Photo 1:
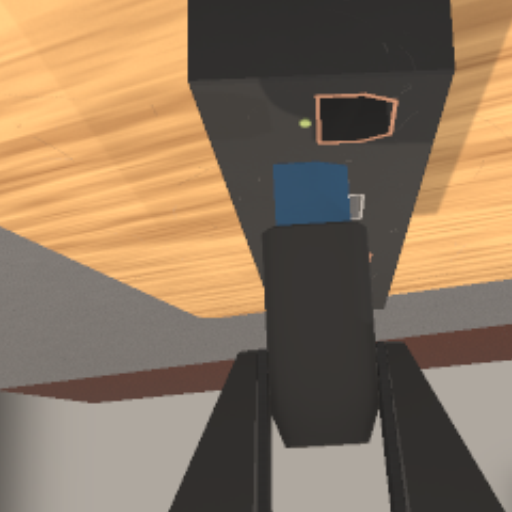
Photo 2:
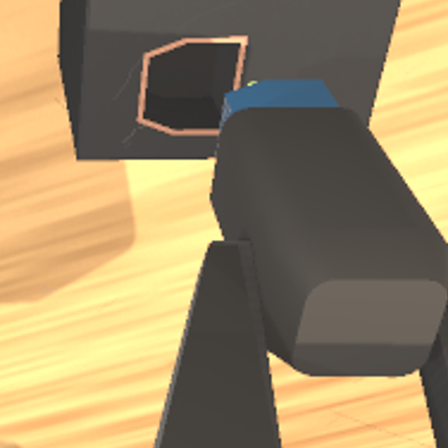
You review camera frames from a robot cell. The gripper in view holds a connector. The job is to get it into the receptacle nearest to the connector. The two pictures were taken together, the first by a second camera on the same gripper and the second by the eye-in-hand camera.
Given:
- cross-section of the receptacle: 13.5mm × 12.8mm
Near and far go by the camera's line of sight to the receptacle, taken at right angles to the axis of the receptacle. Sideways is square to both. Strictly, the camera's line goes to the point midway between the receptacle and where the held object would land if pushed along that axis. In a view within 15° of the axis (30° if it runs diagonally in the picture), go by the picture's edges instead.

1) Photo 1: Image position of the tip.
x=311, y=179
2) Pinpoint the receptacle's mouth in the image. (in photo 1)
x=355, y=119
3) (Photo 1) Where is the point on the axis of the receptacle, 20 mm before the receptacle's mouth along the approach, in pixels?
x=360, y=223
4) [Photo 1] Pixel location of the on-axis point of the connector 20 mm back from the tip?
x=317, y=287
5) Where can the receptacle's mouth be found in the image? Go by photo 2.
x=189, y=87
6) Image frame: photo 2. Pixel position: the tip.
x=265, y=125
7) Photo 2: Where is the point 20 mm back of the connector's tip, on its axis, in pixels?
x=301, y=196
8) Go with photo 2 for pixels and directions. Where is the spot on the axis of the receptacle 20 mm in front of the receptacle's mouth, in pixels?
x=217, y=154
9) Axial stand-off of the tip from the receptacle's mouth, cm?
1.14 cm
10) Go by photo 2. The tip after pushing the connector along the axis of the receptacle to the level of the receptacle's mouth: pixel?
x=247, y=89
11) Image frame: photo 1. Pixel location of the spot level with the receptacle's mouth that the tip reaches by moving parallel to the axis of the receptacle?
x=309, y=120
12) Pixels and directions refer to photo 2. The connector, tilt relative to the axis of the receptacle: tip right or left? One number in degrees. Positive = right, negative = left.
0.3
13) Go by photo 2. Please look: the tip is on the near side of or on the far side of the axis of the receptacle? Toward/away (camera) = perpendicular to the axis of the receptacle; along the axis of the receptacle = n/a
far side
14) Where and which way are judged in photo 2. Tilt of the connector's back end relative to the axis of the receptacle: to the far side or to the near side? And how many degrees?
near side, 2.6°
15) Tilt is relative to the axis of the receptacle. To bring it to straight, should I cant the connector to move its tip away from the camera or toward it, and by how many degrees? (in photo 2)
Tip toward the camera, 2.6°
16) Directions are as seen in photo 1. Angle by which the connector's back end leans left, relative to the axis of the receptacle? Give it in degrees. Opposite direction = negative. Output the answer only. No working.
-1.5
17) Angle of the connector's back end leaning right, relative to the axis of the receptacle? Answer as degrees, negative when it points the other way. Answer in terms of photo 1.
1.5
